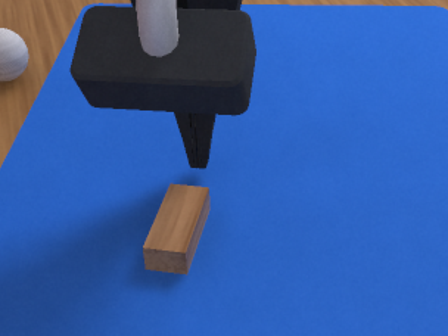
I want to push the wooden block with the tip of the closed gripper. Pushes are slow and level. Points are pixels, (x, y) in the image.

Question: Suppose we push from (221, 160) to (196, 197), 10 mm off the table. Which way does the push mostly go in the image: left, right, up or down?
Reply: down

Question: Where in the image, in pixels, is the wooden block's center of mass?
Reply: (178, 227)

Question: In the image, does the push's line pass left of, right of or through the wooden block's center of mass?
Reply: Through it

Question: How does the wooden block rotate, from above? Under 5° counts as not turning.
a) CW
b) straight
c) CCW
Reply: b
